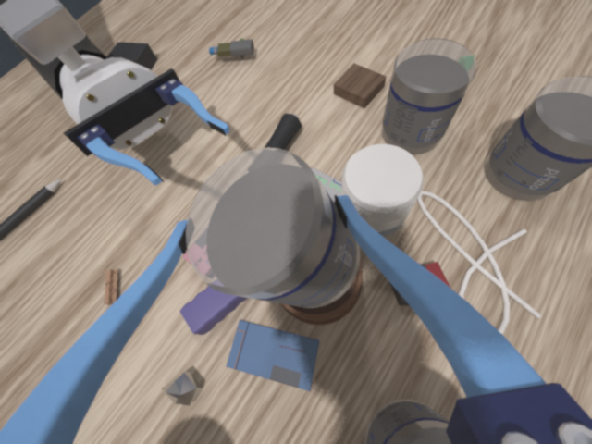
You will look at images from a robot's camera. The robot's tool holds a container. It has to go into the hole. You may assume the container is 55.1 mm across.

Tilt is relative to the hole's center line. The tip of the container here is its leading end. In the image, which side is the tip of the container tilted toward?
Right
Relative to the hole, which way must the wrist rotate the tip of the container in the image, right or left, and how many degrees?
Left, 14 degrees
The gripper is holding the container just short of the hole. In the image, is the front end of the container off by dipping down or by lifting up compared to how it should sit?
up
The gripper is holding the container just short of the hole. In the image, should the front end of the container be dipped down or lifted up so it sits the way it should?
down
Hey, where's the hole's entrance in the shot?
(314, 269)
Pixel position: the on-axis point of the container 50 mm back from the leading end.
(271, 231)
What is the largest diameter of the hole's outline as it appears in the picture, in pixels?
86 px
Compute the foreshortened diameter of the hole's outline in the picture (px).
85 px
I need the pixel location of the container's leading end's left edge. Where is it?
(271, 261)
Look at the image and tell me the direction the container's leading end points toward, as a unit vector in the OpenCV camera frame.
[0.38, 0.33, 0.87]
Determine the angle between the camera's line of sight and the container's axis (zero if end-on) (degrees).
23°
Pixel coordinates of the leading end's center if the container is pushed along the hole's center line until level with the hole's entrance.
(315, 270)
